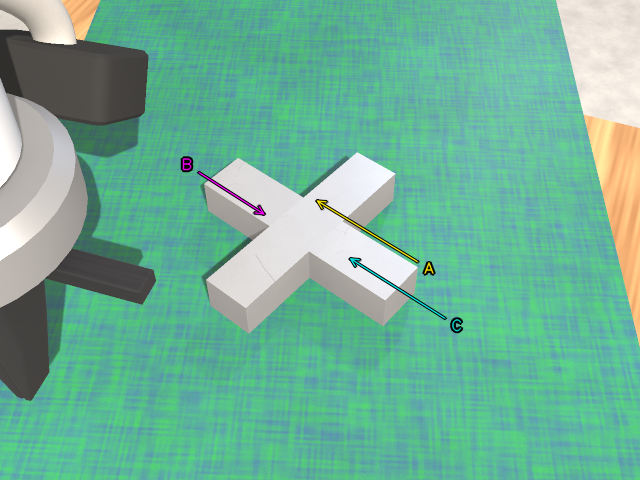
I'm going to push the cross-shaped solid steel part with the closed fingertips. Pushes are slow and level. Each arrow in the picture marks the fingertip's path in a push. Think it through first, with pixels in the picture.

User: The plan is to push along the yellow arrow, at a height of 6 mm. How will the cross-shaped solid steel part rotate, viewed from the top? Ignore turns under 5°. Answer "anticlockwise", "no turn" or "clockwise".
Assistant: Center of mass: [306, 237]
Path: [417, 261] to [317, 201]
Looking along the push, its line passes 24 mm right of the center of mass.
Pushing on the right turns it counterclockwise.
Answer: anticlockwise
